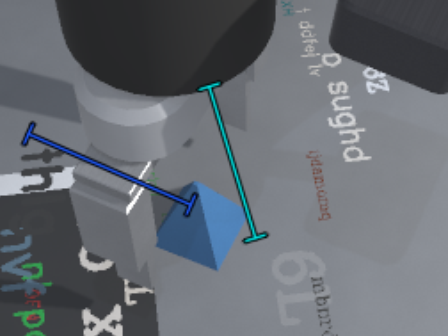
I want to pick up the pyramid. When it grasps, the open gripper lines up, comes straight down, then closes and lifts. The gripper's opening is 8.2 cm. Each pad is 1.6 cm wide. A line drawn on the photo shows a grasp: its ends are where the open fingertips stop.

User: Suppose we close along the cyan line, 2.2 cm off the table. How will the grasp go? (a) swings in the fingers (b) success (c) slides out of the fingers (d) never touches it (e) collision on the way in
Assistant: d
